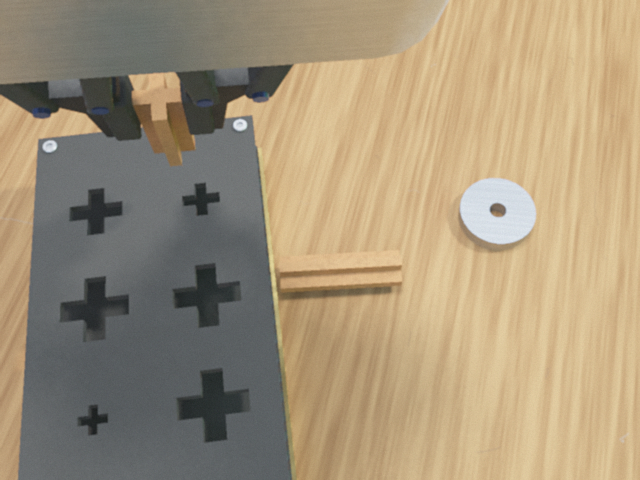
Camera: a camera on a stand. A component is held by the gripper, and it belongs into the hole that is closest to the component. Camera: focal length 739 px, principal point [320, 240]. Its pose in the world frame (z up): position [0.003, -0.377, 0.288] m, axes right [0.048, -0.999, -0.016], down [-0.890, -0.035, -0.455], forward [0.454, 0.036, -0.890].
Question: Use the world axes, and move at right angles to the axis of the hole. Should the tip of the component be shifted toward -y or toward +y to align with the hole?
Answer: -y

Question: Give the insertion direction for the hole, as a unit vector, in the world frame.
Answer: [0.00, 0.00, -1.00]

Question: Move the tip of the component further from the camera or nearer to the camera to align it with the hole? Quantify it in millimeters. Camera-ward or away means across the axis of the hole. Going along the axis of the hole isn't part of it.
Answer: Nearer, 2 mm

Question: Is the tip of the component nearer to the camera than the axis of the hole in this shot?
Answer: No

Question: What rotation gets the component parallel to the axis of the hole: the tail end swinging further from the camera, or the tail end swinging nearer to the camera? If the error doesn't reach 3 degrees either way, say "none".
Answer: Further

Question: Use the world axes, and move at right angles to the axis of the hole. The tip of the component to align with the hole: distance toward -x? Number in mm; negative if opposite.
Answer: 1

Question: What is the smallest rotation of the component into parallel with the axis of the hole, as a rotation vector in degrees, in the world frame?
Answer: [-7, 17, 0]

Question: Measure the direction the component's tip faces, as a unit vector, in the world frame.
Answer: [0.29, 0.13, -0.95]

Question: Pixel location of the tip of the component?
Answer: [174, 146]

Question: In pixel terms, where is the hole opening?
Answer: [201, 199]

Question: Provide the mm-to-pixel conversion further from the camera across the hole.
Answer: 2.2

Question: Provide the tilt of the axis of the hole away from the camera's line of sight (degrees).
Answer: 32 degrees

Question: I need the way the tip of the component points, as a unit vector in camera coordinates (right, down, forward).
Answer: [-0.10, 0.17, 0.98]

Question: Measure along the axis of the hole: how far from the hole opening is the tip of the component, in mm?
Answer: 35 mm

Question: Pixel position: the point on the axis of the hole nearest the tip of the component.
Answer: [185, 148]

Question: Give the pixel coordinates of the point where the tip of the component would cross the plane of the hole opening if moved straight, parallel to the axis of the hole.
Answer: [191, 196]

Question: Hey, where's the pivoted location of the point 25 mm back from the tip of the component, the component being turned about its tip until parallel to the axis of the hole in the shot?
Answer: [159, 102]
